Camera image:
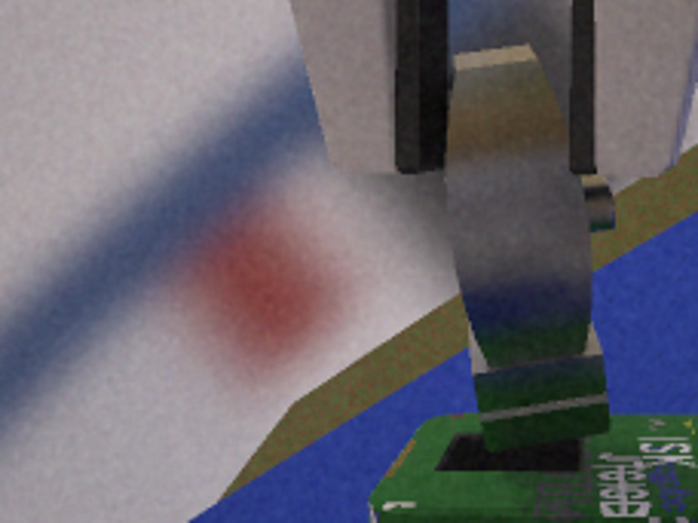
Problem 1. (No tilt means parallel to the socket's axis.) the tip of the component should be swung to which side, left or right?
left

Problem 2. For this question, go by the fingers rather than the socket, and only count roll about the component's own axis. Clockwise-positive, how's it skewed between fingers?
-18°

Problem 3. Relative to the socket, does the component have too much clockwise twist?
No.

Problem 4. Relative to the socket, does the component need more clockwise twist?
Yes.

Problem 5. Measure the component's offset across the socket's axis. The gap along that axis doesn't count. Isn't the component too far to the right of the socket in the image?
Yes

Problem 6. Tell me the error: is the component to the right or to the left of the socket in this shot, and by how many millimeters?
To the right, 2.9 millimeters

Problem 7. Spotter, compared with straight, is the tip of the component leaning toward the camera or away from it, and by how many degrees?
Away from the camera, 18°
